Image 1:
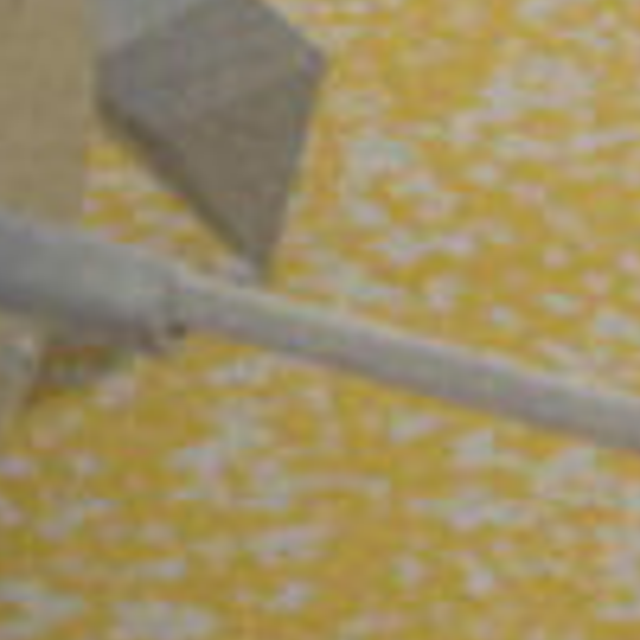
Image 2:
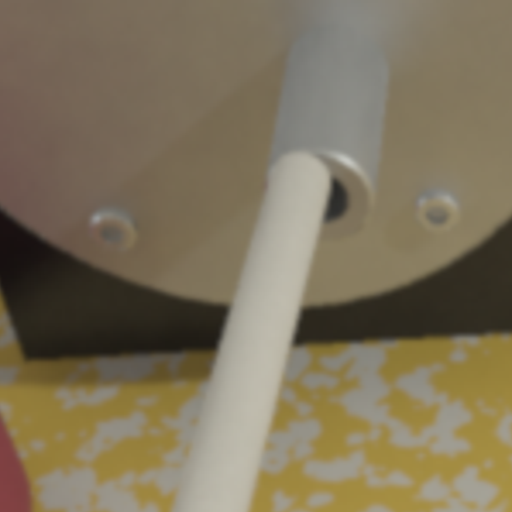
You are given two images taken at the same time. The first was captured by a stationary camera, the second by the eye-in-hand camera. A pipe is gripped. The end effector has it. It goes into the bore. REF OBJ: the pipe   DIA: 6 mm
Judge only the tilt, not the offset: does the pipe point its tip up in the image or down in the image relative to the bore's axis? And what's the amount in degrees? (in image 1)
Down, 1°
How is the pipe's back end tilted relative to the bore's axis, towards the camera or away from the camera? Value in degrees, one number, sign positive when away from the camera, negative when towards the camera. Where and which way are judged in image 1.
-4
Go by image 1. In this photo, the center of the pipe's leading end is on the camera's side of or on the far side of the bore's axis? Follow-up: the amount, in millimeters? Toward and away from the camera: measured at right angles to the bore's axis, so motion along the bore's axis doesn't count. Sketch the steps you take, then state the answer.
Image 1: tip at (181, 298), bore at (182, 314)
Image 2: tip at (301, 178), bore at (319, 198)
Let g be the gap along the axis, d the offset away from image 1's camera, and s the offset downward in image 1
s ≈ -1.6 mm
In image 1 it looks -0.6 mm out along the axis: 0.94 g + 0.35 d = -0.6
In image 2 it looks -2.1 mm across the axis (right is positive): 0.96 d - 0.29 s = -2.1
Solving: g = 0.4 mm, d = -2.7 mm
Answer: Camera's side, 2.7 mm
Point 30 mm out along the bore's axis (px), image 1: (433, 387)
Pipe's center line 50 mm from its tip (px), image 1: (603, 416)
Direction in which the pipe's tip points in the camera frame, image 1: [-0.87, -0.20, 0.45]
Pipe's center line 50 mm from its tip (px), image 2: (216, 488)
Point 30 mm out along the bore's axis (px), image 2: (292, 379)
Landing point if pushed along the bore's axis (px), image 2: (301, 176)
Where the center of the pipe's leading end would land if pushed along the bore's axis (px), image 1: (178, 297)
